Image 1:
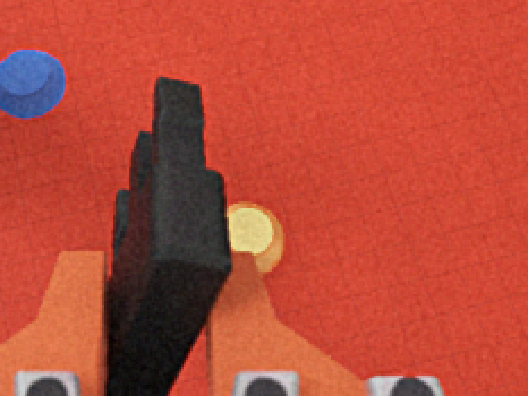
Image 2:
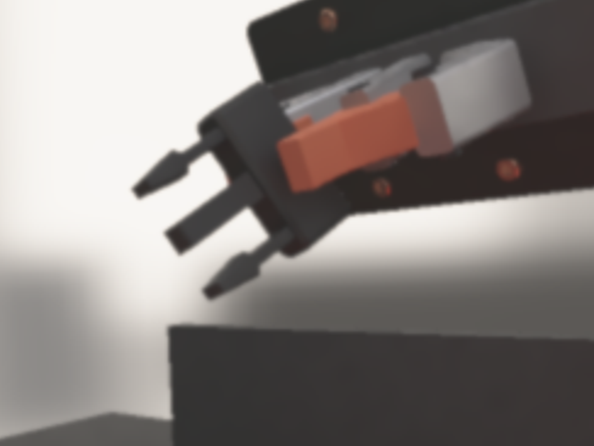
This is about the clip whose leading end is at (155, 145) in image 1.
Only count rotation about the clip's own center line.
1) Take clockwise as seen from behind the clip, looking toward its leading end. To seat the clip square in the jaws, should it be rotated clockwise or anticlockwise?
anticlockwise
